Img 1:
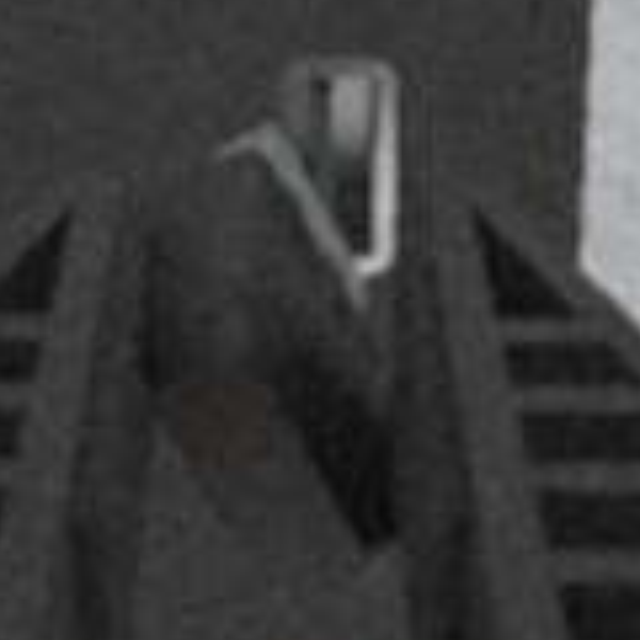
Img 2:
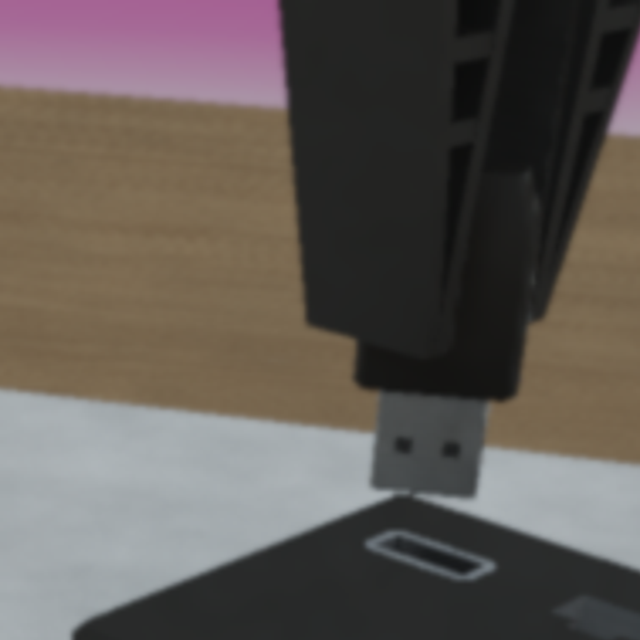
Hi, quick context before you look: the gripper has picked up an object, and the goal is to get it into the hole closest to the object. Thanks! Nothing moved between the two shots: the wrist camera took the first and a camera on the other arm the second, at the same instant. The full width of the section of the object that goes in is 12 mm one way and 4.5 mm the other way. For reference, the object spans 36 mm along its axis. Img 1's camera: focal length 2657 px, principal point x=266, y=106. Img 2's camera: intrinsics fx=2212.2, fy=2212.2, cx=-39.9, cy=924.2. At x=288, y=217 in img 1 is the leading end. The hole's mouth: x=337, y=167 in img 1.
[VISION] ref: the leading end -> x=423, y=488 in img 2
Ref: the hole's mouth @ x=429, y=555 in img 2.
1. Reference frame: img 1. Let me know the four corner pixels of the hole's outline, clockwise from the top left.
x=298, y=75, x=378, y=76, x=375, y=257, x=297, y=257
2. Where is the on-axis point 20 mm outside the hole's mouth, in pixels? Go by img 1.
x=344, y=288
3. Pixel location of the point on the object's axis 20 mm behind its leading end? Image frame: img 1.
x=275, y=350
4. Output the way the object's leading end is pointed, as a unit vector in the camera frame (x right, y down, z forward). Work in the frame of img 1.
[0.05, -0.33, 0.94]
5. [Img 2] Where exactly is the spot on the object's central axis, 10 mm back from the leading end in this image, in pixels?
x=433, y=403
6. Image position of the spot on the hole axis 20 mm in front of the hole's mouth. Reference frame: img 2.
x=454, y=388
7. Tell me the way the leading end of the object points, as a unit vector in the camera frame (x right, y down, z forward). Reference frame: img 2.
[0.00, 0.84, 0.55]
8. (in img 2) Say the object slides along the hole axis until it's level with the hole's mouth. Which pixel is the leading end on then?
x=413, y=562
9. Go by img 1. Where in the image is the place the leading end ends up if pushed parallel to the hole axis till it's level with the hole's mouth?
x=288, y=166
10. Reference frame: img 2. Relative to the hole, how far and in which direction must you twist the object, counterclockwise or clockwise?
Twist it 29° clockwise.
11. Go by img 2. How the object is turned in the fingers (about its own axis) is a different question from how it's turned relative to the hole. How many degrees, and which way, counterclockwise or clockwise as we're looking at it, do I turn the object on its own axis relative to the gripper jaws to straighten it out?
29 degrees clockwise
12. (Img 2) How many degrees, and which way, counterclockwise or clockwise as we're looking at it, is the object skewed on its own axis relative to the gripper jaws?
29 degrees counterclockwise
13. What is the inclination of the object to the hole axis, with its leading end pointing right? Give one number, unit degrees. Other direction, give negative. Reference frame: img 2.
1
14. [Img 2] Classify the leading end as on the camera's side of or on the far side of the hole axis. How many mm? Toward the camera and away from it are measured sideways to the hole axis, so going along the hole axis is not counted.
2.7 mm to the camera's side
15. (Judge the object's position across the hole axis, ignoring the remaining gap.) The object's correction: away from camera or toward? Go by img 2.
Away from the camera.
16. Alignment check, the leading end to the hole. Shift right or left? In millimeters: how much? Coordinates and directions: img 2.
1.8 mm right
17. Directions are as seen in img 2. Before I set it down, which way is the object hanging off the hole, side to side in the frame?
Left
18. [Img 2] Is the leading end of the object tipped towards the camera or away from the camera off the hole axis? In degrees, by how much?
2 degrees away
